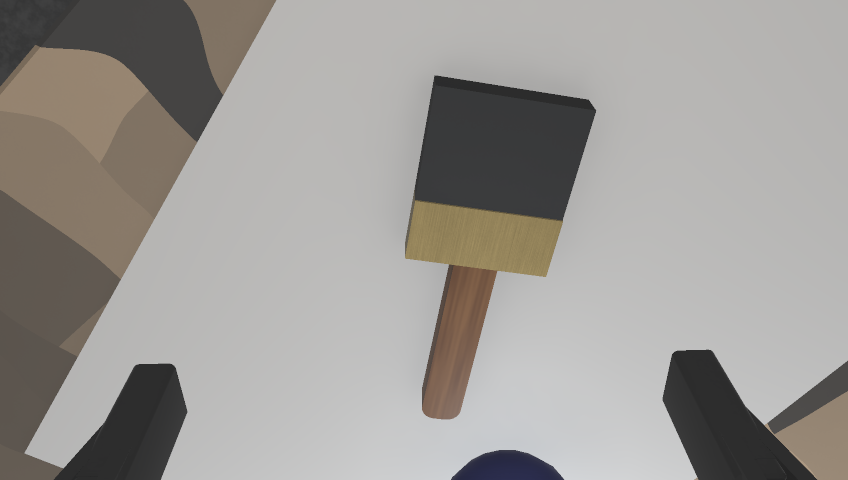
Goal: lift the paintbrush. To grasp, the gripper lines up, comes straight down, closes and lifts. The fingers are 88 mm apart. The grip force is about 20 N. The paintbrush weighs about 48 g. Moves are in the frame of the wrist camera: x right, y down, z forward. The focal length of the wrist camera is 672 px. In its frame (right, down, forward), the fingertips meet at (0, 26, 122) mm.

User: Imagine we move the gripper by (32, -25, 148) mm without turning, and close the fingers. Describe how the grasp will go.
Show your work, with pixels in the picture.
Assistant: Open fingertips: (395, 244) and (613, 239)
Their height above the table: 8 mm
Way in: clear.
The fingers overlap it by 5 mm from their tips.
Width at the pads: 59 mm
Once gripped, the pads press on it about 5° from head-on.
Weight: about 48 g
Center of mass: (479, 239), 1 mm horizontally from the middle of where it's gripped
The pads can hold that.
Answer: It's held firmly, and lifts cleanly.
